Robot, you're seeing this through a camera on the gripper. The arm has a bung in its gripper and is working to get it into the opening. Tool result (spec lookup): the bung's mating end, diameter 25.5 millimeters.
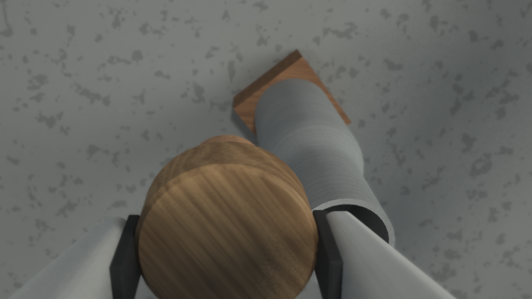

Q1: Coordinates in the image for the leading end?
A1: (226,172)
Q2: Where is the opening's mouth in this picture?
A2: (343,244)
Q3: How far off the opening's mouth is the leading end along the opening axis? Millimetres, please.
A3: 6.6 mm
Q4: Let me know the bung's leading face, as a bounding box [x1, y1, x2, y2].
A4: [186, 134, 266, 209]
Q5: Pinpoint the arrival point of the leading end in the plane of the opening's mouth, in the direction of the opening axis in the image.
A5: (226,163)
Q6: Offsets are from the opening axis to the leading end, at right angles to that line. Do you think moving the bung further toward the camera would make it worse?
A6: Yes
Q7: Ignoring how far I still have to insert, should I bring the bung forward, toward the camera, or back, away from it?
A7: I should bring it back.
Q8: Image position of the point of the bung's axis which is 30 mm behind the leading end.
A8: (226,228)
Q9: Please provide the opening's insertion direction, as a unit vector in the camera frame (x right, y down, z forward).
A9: [0.00, -0.34, 0.94]
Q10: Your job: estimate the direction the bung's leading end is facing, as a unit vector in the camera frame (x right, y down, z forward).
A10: [0.00, -0.34, 0.94]
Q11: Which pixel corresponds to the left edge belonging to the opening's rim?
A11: (299,254)
